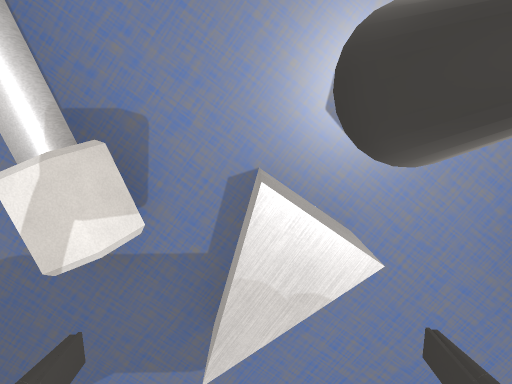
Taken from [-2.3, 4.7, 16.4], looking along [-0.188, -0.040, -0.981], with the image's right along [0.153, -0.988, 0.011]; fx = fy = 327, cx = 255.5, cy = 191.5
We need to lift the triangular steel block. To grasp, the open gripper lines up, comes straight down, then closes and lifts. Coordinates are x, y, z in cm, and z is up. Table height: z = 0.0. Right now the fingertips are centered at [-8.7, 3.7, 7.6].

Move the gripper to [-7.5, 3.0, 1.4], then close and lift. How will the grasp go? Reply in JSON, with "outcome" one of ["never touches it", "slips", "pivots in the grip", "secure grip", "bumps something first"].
{"outcome": "secure grip"}

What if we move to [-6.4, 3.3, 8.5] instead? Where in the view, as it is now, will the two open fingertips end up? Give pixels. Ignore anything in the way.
[86, 295] and [476, 290]

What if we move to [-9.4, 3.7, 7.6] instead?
[83, 367] and [417, 362]

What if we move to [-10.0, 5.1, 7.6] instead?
[34, 378] and [367, 373]

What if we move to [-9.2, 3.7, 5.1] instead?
[115, 316] and [386, 312]

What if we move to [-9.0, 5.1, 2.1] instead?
[111, 273] and [332, 271]
